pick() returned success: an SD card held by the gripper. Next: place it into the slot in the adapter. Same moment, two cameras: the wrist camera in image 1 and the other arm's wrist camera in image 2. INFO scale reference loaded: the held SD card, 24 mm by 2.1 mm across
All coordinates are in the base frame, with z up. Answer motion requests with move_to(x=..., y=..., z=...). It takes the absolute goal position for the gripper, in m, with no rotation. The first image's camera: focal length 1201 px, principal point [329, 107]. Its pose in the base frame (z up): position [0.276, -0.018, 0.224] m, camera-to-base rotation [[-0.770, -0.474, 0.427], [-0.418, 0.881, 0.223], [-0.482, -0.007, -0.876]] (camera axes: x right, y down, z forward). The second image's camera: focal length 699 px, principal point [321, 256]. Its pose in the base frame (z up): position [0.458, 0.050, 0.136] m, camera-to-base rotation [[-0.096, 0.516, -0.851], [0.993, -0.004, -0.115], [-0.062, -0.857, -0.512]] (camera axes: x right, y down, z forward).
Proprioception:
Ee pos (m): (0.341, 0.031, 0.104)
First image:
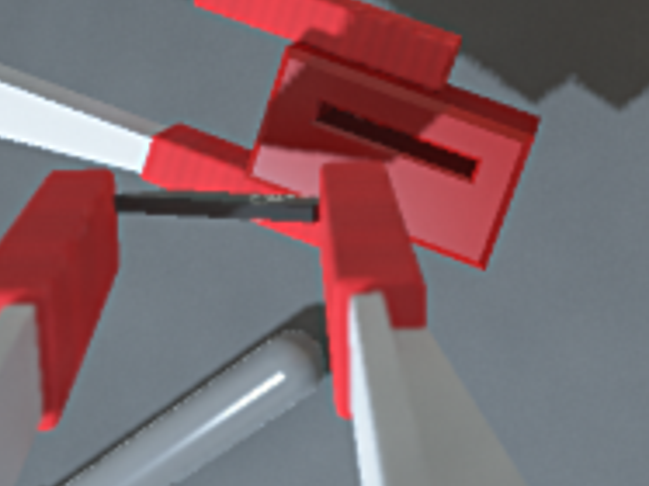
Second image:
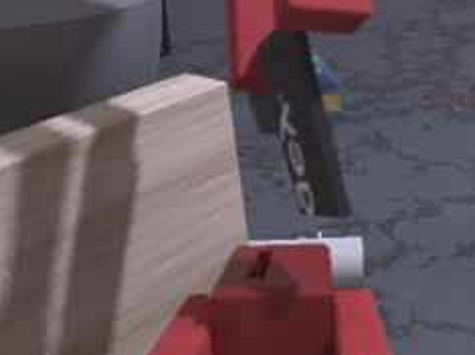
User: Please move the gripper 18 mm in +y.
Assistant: move_to(x=0.341, y=0.049, z=0.104)
